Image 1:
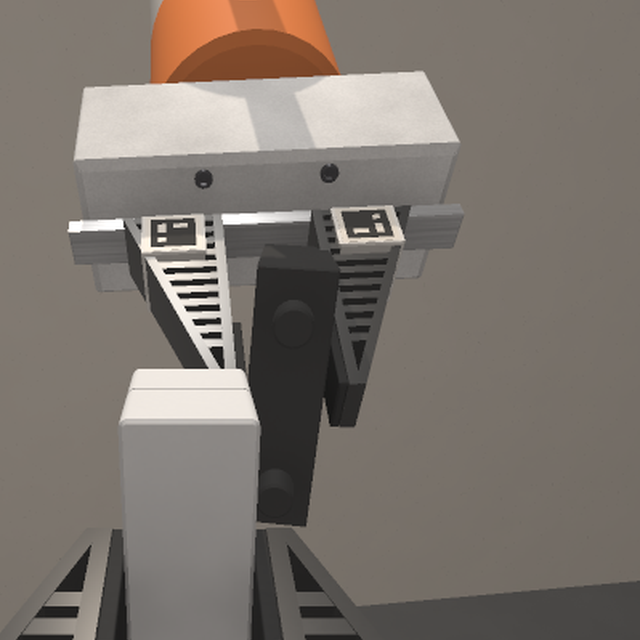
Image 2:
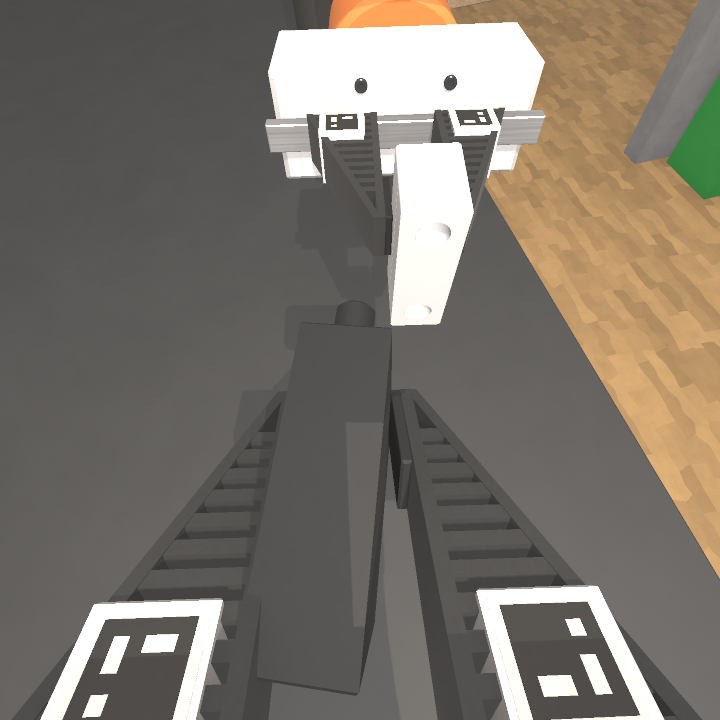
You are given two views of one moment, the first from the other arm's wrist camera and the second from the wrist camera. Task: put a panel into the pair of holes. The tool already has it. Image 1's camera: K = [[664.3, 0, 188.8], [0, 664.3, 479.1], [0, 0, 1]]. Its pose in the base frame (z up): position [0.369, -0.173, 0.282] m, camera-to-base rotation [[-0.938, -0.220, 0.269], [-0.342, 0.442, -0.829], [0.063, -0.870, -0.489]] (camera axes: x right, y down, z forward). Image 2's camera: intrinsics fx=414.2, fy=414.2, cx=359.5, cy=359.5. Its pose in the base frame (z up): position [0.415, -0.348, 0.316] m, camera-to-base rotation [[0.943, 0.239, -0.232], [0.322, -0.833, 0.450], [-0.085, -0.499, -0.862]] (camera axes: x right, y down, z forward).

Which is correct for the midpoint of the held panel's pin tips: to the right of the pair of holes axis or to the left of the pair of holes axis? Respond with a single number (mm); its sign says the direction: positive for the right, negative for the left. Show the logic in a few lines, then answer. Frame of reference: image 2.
Leading end at (361, 349), pair of holes at (424, 278)
Gap along the axis ≈ 28.0 mm
Pushed straight in, it lands at (359, 260)
Its miss has a component of 63.4 px to the left
Scale that way ≈ 3.44 px/mm
Offset = 63.4 / 3.44 = 18.4 mm
Answer: -18.4
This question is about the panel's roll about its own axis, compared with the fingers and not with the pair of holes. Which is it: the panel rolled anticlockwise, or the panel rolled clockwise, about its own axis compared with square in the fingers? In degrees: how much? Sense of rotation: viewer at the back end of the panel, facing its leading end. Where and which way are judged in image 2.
Anticlockwise, 5 degrees
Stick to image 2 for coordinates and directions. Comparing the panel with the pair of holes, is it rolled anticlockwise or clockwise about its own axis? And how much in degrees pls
Anticlockwise, 3 degrees
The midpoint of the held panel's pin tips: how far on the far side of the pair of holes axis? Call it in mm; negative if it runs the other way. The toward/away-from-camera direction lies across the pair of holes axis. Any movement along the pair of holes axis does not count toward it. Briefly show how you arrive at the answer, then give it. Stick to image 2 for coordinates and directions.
Image 2: leading end at (361, 349), pair of holes at (424, 278)
Image 1: leading end at (283, 420), pair of holes at (189, 525)
Let g be the gap along the axis, d the offset away from image 2's camera, and s the offset to the right in image 2
s ≈ -18.4 mm
In image 2 it looks 15.3 mm out along the axis: 0.81 g + 0.58 d + 0.05 s = 15.3
In image 1 it looks 21.6 mm out along the axis: 0.48 g - 0.88 d + 0.08 s = 21.6
Solving: g = 27.9 mm, d = -11.0 mm
Answer: -11.0
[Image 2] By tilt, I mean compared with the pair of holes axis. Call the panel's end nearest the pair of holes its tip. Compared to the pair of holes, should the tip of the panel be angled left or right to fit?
Left.
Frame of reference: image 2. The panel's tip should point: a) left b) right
a
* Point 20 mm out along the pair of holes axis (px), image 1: (189, 477)
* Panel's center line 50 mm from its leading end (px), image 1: (284, 361)
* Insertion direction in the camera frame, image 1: [0.00, 0.41, -0.91]
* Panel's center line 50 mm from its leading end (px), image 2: (334, 568)
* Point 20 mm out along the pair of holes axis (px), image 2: (430, 337)
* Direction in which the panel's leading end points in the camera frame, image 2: [0.11, -0.90, 0.41]
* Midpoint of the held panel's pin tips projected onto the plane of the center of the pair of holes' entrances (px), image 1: (304, 475)
